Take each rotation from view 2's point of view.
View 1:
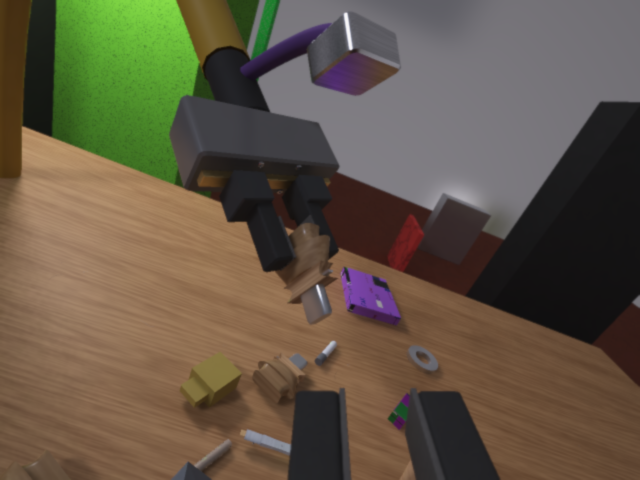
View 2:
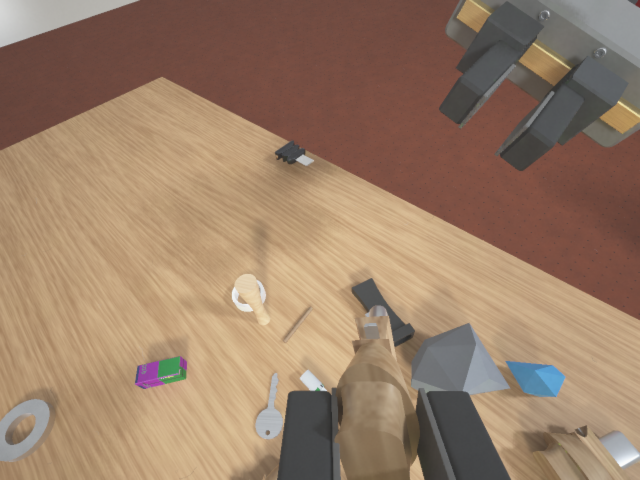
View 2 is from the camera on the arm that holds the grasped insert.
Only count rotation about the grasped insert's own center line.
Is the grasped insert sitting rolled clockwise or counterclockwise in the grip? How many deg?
13° counterclockwise
